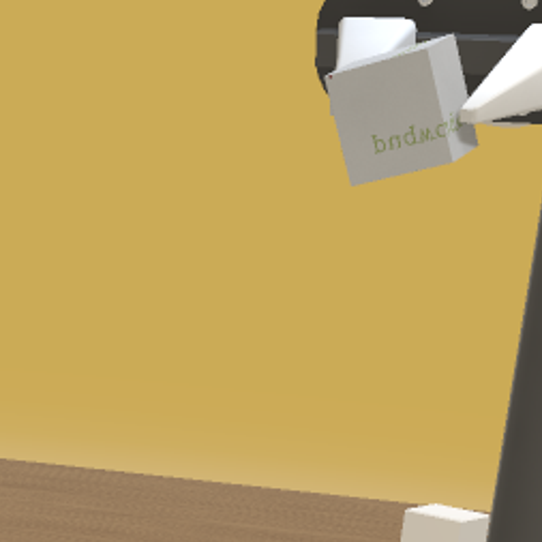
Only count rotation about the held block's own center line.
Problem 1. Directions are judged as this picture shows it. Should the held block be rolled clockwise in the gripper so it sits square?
Yes
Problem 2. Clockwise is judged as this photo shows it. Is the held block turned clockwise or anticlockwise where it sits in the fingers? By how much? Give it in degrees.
Anticlockwise, 17°
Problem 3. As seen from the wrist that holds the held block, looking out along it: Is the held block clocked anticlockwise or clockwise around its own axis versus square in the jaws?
Clockwise
